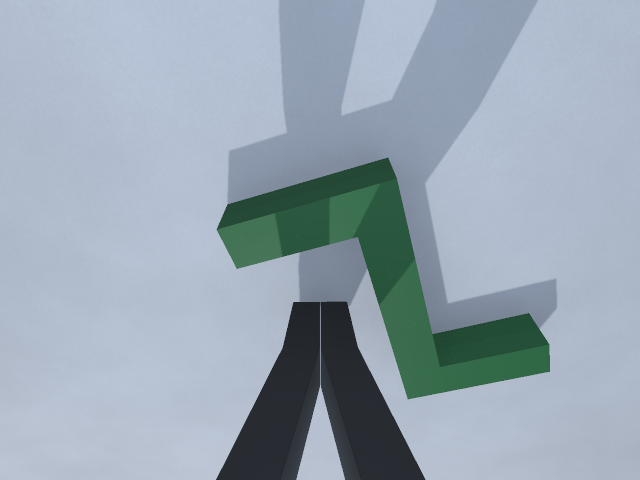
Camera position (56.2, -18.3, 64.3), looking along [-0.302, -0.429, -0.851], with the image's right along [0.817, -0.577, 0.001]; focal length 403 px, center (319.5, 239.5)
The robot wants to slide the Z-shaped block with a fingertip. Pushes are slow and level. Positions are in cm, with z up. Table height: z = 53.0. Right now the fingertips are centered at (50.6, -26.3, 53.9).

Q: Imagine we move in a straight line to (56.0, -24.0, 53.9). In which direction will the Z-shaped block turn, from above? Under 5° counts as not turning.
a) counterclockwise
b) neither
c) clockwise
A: c

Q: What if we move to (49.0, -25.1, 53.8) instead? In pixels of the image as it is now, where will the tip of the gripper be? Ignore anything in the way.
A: (263, 320)

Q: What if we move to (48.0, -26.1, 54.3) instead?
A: (257, 359)
